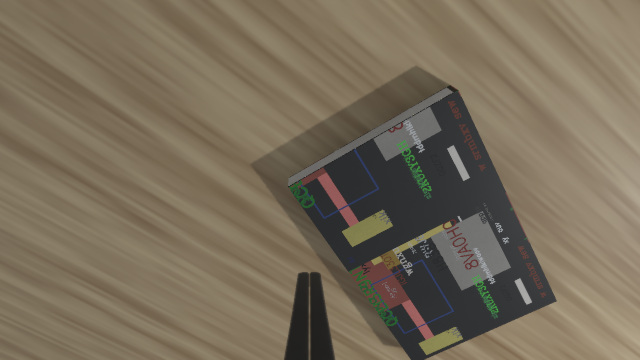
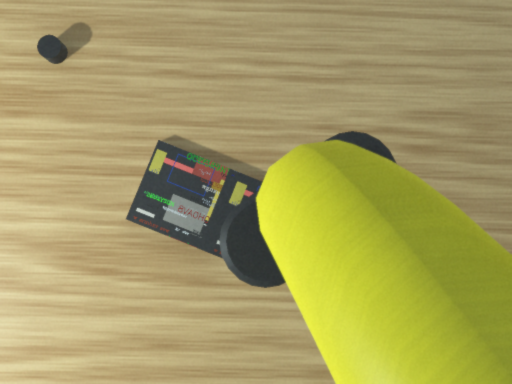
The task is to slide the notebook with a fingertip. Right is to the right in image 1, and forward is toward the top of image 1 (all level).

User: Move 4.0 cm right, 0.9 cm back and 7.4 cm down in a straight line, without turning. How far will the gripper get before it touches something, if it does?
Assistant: All the way
